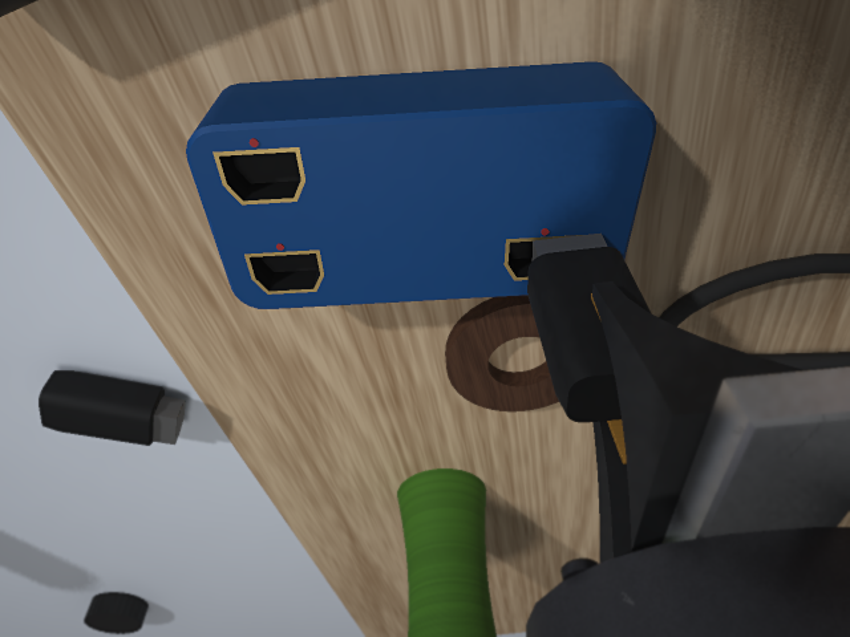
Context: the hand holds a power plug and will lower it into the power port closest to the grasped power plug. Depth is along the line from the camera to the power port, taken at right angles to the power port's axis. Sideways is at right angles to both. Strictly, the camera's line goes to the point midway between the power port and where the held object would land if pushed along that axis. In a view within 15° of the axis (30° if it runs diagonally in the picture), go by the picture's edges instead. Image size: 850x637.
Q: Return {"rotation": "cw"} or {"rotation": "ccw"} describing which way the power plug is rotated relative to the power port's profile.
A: {"rotation": "ccw"}
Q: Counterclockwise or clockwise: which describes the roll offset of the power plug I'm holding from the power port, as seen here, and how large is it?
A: Counterclockwise, 4°.
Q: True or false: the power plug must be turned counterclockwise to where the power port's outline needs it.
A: False
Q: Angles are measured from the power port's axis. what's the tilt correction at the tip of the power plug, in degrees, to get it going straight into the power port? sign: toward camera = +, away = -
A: -2°
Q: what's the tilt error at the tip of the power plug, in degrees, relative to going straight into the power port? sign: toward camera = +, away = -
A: +2°
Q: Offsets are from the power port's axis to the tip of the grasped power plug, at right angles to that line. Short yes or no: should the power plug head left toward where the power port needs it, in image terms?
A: Yes
